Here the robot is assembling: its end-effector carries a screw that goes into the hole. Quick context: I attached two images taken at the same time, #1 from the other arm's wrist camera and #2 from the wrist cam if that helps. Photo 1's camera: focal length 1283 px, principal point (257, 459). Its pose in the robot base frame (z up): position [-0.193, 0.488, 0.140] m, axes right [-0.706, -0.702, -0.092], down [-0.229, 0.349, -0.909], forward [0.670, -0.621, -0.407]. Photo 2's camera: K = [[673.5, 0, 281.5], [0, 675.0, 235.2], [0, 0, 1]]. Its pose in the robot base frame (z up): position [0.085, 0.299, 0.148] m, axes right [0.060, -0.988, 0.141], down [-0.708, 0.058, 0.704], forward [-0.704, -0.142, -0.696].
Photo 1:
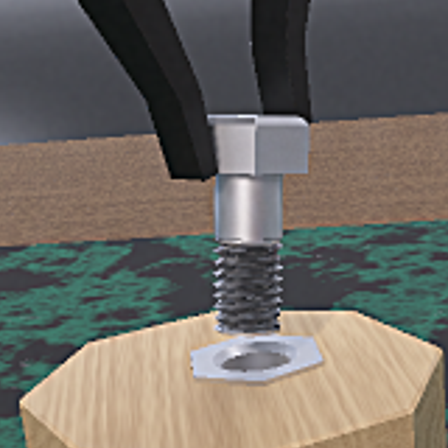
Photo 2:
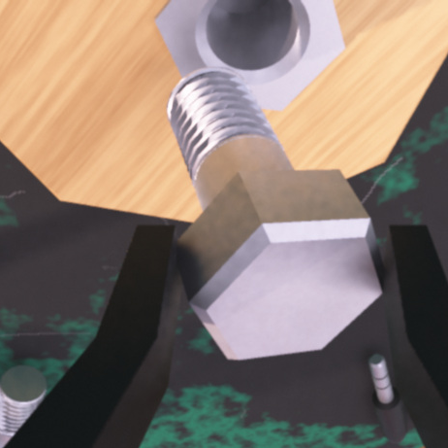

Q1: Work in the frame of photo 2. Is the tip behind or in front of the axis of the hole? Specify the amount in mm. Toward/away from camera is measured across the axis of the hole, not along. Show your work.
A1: Photo 2: tip at (209, 104), hole at (253, 35)
Photo 1: tip at (247, 331), hole at (255, 356)
Let g be the gap along the axis, d the offset away from photo 2's camera, and s the offset to the right in photo 2
s ≈ -9.9 mm
In photo 2 it looks 9.8 mm out along the axis: 0.49 g + 0.87 d + 0.07 s = 9.8
In photo 1 it looks 6.0 mm out along the axis: 0.94 g - 0.2 d + 0.26 s = 6.0
Solving: g = 10.4 mm, d = 6.2 mm
So: 6.2 mm behind
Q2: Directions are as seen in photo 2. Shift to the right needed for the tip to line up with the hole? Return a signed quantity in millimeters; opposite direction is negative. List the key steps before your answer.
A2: Tip at (209, 104), hole at (253, 35)
Gap along the axis ≈ 10.5 mm
Pushed straight in, it lands at (206, 72)
Its miss has a component of 53.1 px to the left
Scale that way ≈ 5.34 px/mm
Offset = 53.1 / 5.34 = 9.9 mm
So: 9.9
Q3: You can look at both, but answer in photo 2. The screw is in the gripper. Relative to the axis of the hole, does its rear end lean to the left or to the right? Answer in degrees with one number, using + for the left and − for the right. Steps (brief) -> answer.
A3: Tip at (209, 104)
30 mm back along its center line: (257, 210)
If it were straight, that would be at (223, 218)
The difference has a component of 35.6 px to the right
At about 6.72 px/mm, that's 35.6 / 6.72 = 5.3 mm
Its rear end leans asin(5.3 / 30) = 10° that way, so its tip points to the left
So: -10
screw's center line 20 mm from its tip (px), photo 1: (248, 244)
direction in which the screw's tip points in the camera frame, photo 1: [-0.01, 0.96, 0.27]
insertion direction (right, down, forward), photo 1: [0.09, 0.91, 0.41]
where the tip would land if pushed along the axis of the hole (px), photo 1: (251, 373)
